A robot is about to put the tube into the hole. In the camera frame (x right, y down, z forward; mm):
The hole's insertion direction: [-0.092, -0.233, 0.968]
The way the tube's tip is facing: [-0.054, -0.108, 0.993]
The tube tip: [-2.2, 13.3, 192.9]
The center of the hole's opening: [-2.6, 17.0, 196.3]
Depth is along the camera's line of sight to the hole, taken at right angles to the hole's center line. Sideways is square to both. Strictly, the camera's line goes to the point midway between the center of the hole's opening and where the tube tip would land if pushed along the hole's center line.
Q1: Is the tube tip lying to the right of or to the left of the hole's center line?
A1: Right
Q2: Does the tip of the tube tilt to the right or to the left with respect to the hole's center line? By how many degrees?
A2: 0°
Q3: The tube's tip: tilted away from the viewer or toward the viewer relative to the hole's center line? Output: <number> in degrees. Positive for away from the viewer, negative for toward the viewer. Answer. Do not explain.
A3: 8
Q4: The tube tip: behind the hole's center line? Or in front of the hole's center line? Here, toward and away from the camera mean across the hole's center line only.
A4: In front
